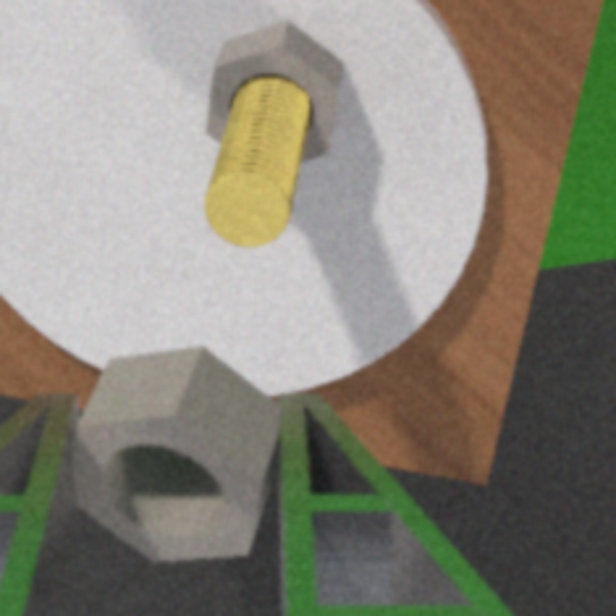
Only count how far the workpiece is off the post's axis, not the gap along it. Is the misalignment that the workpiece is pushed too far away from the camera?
No
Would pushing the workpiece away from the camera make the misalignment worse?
No
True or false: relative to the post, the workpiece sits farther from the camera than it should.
False
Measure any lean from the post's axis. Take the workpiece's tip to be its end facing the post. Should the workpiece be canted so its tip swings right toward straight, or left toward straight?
Left
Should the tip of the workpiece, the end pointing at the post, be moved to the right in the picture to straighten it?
No
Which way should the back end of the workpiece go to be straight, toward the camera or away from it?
Toward the camera, by 10°.
